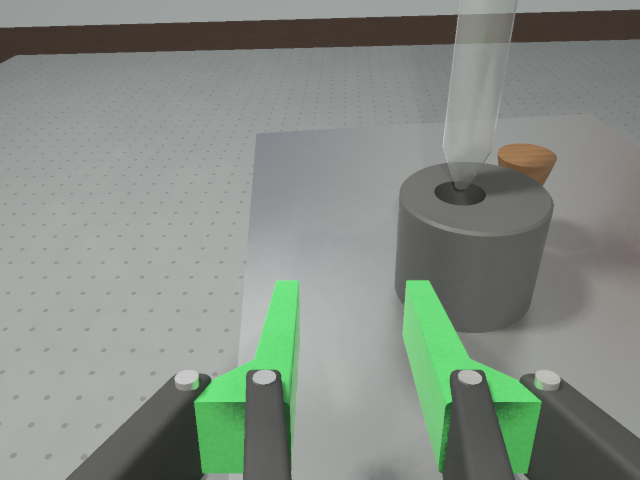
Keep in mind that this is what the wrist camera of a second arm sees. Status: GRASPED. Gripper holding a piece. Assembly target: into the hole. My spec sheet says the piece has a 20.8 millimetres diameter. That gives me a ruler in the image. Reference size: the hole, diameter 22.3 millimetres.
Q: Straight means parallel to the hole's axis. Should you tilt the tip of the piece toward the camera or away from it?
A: away
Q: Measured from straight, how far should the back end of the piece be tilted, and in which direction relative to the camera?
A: 2°, toward the camera
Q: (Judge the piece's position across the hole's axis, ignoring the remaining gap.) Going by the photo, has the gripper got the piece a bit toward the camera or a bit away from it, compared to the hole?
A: A bit away from the camera, 5.3 mm.
